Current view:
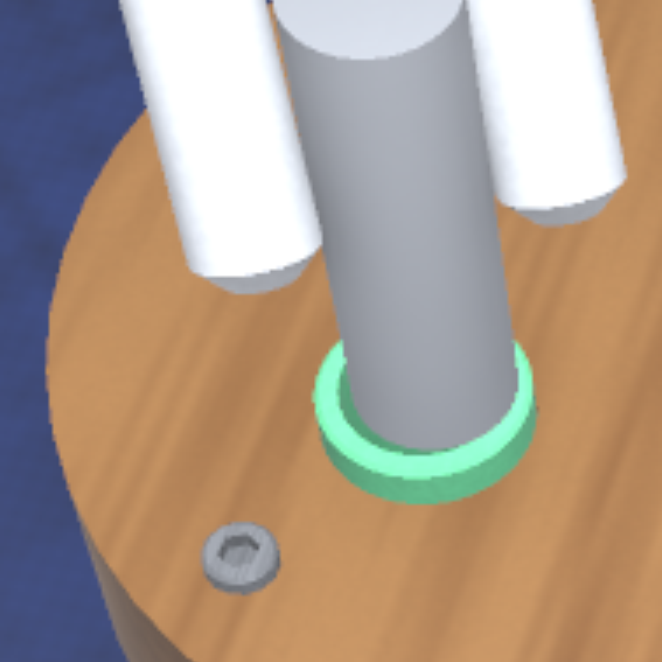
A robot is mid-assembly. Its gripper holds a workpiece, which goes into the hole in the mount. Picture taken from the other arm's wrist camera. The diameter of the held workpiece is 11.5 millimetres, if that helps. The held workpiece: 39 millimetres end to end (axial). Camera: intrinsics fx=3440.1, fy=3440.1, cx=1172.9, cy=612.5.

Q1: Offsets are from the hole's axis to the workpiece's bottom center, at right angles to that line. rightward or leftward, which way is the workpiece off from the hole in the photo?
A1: rightward
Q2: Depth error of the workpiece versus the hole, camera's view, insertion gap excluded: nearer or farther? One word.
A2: nearer
